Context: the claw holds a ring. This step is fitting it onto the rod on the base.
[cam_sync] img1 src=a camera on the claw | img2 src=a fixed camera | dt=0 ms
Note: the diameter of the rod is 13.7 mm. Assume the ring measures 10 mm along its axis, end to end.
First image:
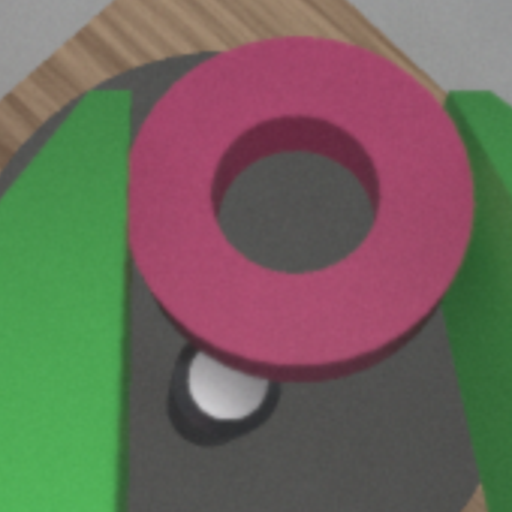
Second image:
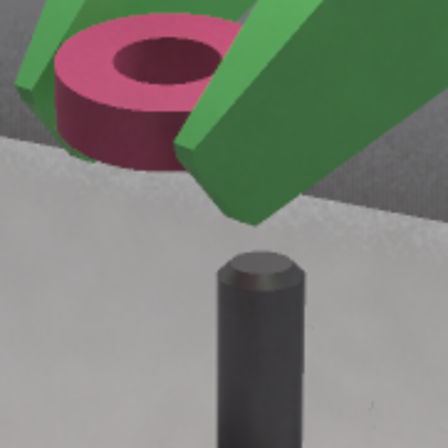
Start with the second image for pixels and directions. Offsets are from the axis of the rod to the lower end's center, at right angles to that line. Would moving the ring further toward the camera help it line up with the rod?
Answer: No
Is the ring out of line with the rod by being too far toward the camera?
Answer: Yes
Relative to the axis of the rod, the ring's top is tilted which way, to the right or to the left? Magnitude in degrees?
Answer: 1° right
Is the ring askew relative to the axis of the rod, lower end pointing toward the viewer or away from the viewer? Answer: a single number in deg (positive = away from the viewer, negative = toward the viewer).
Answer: 9
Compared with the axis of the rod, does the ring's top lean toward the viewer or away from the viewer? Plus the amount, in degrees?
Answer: 9° toward
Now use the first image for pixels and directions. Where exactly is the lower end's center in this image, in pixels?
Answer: [295, 223]
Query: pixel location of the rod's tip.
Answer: [228, 379]
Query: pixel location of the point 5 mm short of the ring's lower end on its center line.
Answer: [295, 208]
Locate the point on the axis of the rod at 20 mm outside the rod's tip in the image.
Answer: [240, 363]
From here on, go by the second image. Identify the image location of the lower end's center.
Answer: [167, 120]
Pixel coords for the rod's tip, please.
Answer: [261, 262]
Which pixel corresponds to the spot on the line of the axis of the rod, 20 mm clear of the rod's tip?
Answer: [262, 140]
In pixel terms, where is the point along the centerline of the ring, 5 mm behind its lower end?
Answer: [167, 90]
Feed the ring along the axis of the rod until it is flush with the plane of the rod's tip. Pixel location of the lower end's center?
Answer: [167, 274]
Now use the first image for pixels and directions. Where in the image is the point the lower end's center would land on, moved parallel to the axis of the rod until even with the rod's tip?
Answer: [271, 265]
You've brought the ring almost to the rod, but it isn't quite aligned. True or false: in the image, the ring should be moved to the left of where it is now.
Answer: True
